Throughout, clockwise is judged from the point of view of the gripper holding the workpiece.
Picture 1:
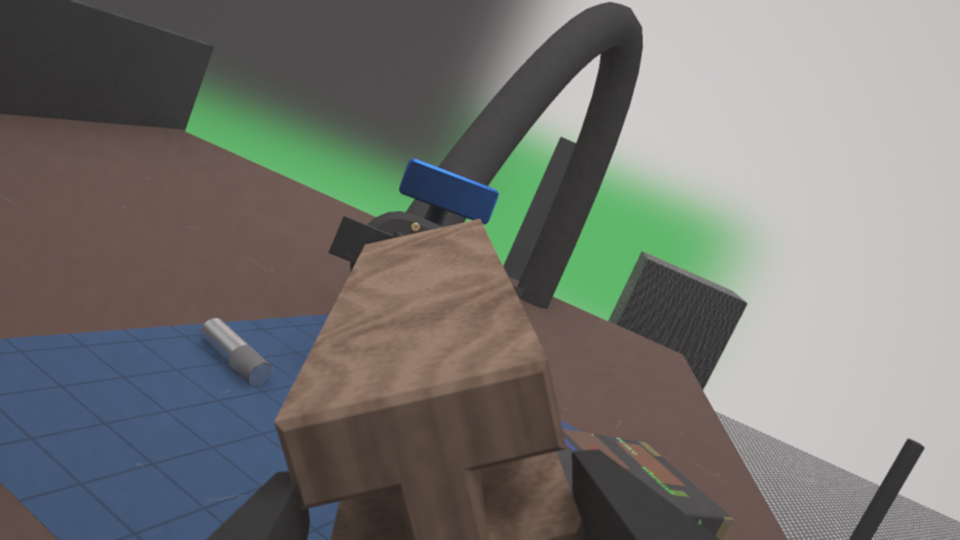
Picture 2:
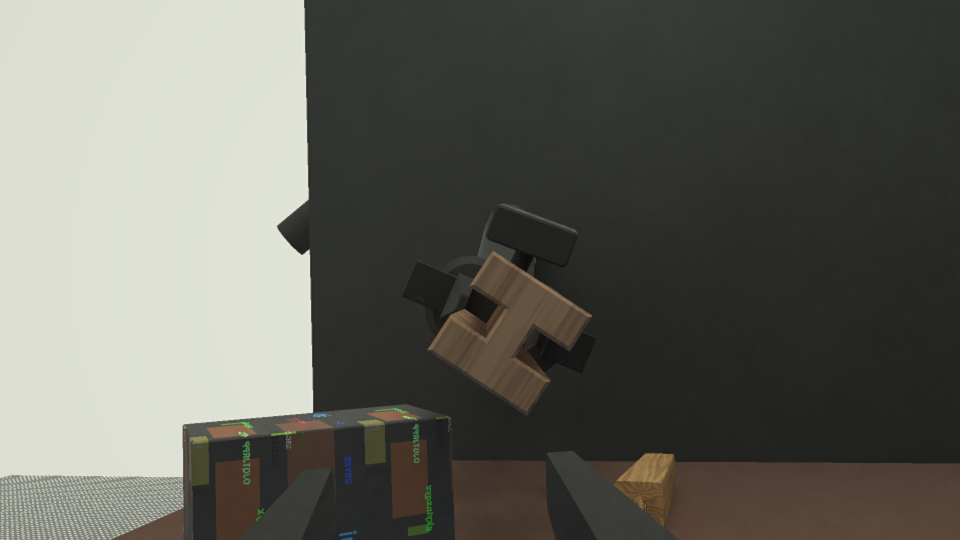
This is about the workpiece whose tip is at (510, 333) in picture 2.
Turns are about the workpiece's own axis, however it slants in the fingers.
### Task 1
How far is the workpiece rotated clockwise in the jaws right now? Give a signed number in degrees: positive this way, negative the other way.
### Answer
-10
